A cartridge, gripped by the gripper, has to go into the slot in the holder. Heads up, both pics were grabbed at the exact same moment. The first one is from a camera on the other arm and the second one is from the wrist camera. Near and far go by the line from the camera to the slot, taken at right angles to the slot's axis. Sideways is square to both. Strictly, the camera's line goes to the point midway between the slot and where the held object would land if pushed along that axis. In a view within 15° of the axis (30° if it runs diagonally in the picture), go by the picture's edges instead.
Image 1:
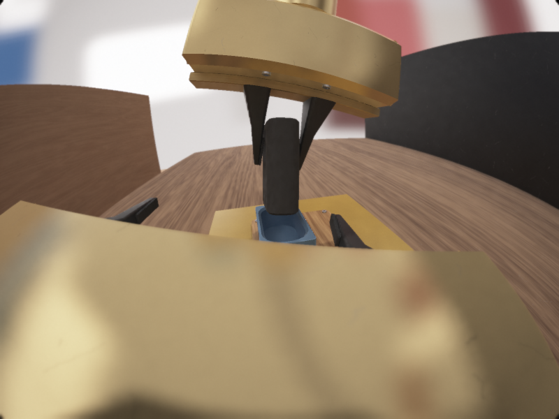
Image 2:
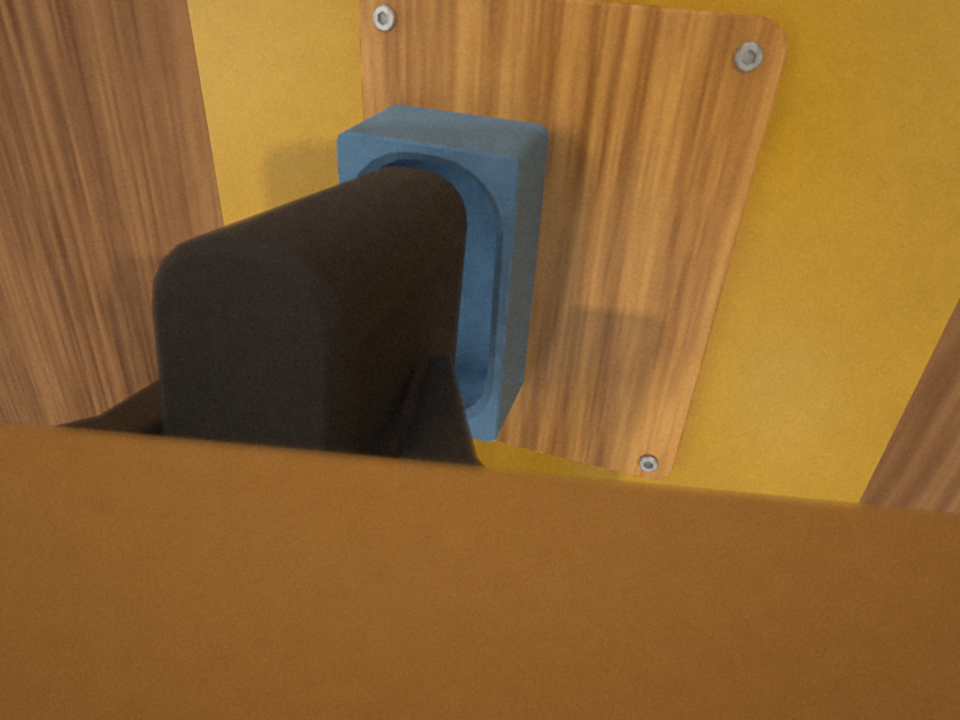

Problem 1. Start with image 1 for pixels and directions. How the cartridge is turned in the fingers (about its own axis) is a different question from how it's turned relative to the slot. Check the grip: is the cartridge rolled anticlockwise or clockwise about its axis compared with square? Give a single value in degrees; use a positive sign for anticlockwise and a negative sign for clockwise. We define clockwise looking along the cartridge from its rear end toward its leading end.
-1
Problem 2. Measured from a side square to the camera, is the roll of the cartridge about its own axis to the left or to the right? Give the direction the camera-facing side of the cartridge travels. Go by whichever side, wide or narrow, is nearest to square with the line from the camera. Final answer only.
Right
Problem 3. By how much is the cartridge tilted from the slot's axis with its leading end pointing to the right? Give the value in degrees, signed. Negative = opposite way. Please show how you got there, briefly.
Leading end at (279, 207)
50 mm back along its center line: (279, 131)
If it were straight, that would be at (272, 130)
The difference has a component of 6.7 px to the right
At about 1.62 px/mm, that's 6.7 / 1.62 = 4.1 mm
Its rear end leans asin(4.1 / 50) = 5° that way, so its leading end points to the left
=> -5
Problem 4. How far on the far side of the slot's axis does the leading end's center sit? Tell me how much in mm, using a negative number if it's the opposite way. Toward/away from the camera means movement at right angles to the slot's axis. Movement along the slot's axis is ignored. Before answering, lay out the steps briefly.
Image 1: leading end at (279, 207), slot at (280, 219)
Image 2: leading end at (406, 303), slot at (423, 303)
Let g be the gap along the axis, d the offset away from image 1's camera, and s the offset to the right in image 1
s ≈ -0.6 mm
In image 1 it looks 8.1 mm out along the axis: 0.89 g + 0.45 d = 8.1
In image 2 it looks 1.8 mm out along the axis: 0.59 g - 0.72 d - 0.37 s = 1.8
Solving: g = 7.2 mm, d = 3.7 mm
=> 3.7
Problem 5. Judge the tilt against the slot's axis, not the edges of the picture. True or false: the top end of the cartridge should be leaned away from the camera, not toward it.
False
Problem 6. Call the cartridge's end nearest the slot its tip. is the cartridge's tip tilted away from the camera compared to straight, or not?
no
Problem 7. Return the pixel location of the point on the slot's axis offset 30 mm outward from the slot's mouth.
(277, 175)
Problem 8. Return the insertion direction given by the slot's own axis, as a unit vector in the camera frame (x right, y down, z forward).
[0.08, 0.91, 0.40]
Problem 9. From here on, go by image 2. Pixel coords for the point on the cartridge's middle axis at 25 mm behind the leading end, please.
(353, 356)
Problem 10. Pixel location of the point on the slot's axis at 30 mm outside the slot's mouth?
(346, 395)
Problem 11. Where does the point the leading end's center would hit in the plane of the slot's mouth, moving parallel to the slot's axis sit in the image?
(422, 284)
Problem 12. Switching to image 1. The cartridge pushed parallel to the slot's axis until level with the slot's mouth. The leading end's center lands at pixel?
(279, 217)
